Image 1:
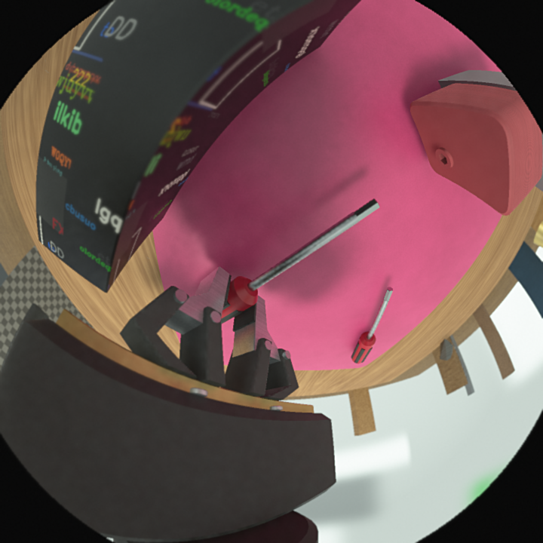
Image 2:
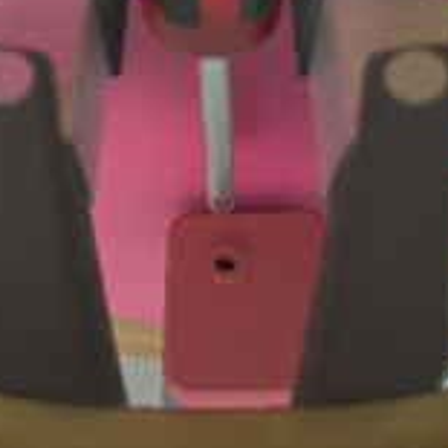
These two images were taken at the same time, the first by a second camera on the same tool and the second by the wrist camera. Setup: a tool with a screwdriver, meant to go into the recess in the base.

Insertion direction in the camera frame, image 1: [0.75, -0.49, -0.44]
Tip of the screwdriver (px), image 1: (376, 202)
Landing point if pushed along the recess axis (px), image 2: (219, 256)
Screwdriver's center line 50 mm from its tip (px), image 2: (215, 81)
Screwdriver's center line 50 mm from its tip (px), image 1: (276, 270)
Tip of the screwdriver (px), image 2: (221, 205)
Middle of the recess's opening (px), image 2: (225, 263)
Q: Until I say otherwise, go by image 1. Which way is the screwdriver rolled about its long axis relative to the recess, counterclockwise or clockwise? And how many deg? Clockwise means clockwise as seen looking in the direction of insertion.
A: Unclear from this view: somewhere between 22 degrees clockwise and 14 degrees counterclockwise. A closer look or another angle would help.
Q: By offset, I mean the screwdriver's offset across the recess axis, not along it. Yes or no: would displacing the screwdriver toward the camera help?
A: Yes
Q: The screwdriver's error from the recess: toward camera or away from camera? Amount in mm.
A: Away from camera, 2.1 mm.
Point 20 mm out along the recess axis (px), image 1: (411, 180)
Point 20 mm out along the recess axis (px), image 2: (227, 239)
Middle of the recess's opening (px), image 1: (443, 159)
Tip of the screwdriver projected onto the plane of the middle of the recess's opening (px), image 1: (441, 160)
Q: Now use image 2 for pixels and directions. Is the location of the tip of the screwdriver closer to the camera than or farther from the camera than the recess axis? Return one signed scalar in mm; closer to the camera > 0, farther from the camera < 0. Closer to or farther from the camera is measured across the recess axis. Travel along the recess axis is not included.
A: -1.6
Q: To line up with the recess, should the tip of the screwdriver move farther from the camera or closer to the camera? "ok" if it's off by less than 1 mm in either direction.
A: Closer
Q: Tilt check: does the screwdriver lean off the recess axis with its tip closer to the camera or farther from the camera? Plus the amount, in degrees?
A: 0 degrees
